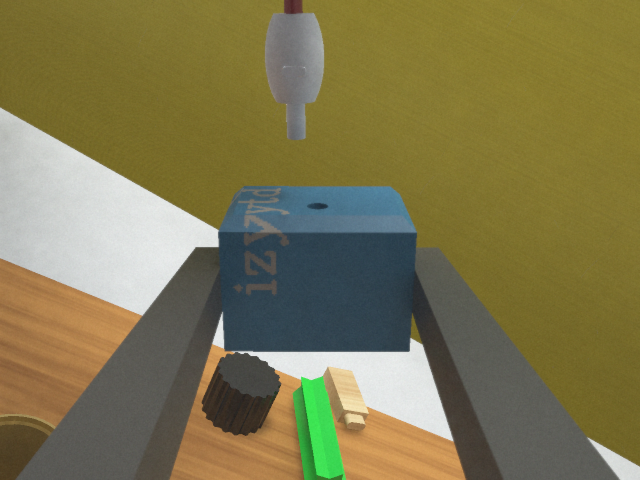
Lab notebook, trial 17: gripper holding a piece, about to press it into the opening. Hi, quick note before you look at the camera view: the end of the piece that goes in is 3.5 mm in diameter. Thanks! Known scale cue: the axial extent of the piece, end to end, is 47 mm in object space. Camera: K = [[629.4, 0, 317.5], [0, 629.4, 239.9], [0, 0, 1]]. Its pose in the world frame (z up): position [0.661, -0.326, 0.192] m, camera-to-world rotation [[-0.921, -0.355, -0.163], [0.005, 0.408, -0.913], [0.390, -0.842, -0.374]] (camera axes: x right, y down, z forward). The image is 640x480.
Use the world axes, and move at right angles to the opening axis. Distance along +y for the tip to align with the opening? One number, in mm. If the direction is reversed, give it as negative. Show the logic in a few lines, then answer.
Move right ≈ 4.0 mm, along [-0.92, -0.01, 0.39]
Move farther from the camera ≈ -6.2 mm, along [-0.01, -1.00, -0.07]
y: 4.0 × -0.01 + -6.2 × -1.0 = 6.2 mm
So: 6.2
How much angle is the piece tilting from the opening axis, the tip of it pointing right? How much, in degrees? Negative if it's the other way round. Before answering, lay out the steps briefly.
Tip at [296, 138]
20 mm back along its center line: [293, 28]
If it were straight, that would be at [295, 28]
The difference has a component of 1.6 px left
At about 5.54 px/mm, that's 1.6 / 5.54 = 0.3 mm
Its tail end leans asin(0.3 / 20) = 1° that way, so its tip points right
So: 1
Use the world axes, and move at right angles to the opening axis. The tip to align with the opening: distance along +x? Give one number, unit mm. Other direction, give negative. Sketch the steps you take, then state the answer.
Move right ≈ 4.0 mm, along [-0.92, -0.01, 0.39]
Move farther from the camera ≈ -6.2 mm, along [-0.01, -1.00, -0.07]
x: 4.0 × -0.92 + -6.2 × -0.01 = -3.6 mm
So: -3.6
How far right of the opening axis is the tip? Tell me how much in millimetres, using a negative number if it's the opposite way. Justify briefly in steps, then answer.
Tip at [296, 138], opening at [317, 206]
Gap along the axis ≈ 11.7 mm
Pushed straight in, it lands at [296, 196]
Its miss has a component of 20.7 px left
Scale that way ≈ 5.16 px/mm
Offset = 20.7 / 5.16 = 4.0 mm
So: -4.0
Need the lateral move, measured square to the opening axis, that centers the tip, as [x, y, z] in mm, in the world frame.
[-3.6, 6.2, 2.0]
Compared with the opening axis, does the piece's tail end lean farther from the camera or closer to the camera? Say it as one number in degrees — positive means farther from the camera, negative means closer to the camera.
-1
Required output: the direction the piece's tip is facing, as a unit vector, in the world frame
[-0.40, 0.06, -0.92]
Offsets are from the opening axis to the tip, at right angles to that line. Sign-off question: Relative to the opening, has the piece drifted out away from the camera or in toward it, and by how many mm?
Out away from the camera, 6.2 mm
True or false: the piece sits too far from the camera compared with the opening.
True
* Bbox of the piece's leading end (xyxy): [287, 136, 305, 139]
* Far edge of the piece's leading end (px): [296, 136]
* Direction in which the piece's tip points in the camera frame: [0.01, 0.93, 0.36]
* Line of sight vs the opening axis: 73 deg
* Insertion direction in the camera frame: [0.00, 0.94, 0.35]
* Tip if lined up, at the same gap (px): [317, 144]
